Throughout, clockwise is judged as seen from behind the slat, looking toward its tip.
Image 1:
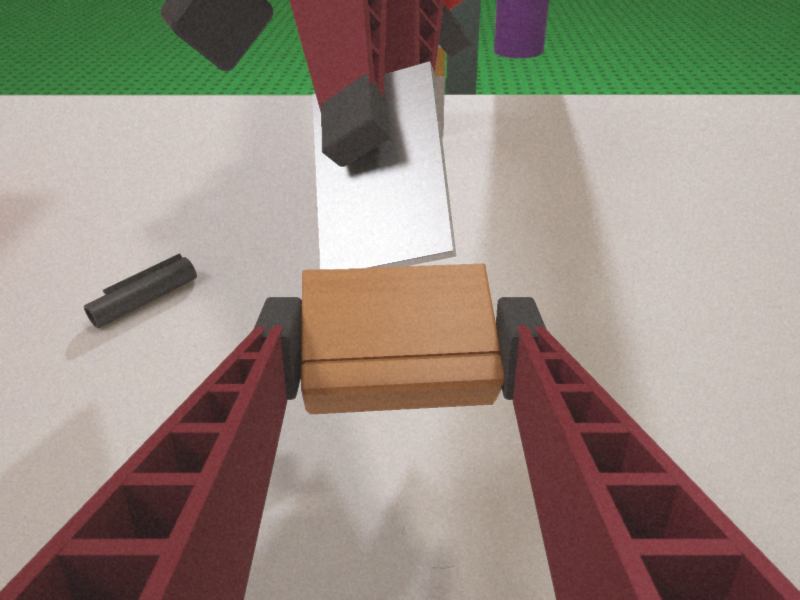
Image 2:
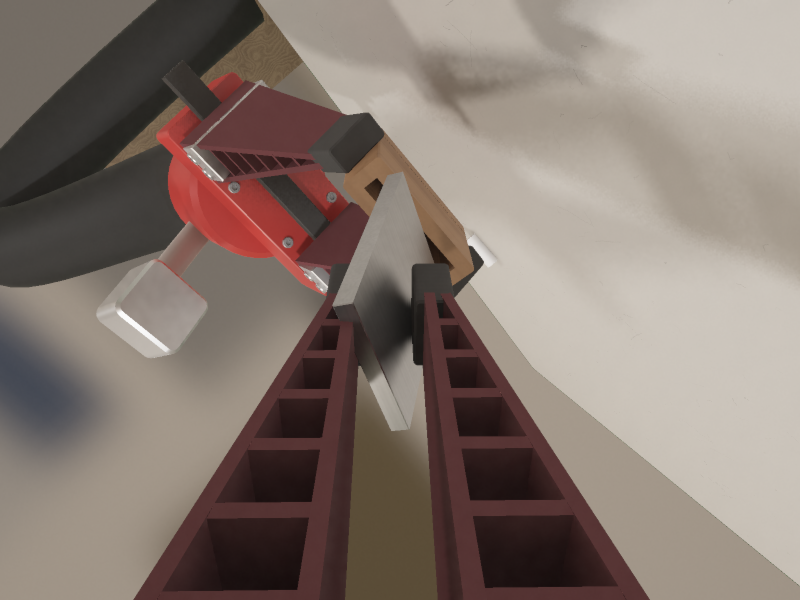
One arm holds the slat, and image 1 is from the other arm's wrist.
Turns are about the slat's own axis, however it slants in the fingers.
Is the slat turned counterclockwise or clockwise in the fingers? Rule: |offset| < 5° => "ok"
Counterclockwise
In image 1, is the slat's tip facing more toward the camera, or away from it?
Toward
